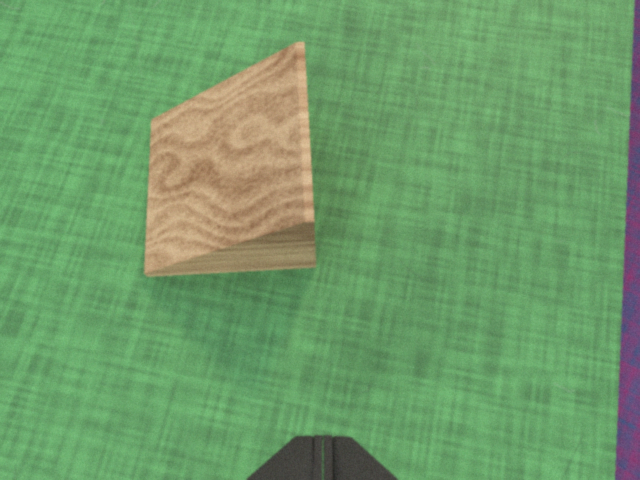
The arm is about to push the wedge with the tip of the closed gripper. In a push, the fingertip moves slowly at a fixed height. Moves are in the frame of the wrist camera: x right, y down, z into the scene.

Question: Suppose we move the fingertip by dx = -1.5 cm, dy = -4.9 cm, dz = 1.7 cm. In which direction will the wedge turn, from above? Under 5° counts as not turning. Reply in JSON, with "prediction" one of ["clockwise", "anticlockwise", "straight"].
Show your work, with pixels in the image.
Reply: The push goes from (323, 443) to (262, 228).
In the image, it goes mostly up.
The center of mass is at (249, 173).
The push's line passes through the center of mass.
Pushing up, through the center of mass, slides it with almost no turn.
Answer: {"prediction": "straight"}

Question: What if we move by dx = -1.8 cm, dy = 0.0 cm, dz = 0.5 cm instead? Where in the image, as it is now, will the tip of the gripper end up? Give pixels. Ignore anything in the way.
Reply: (246, 435)

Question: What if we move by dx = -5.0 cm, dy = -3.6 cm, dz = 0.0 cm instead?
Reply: (101, 284)
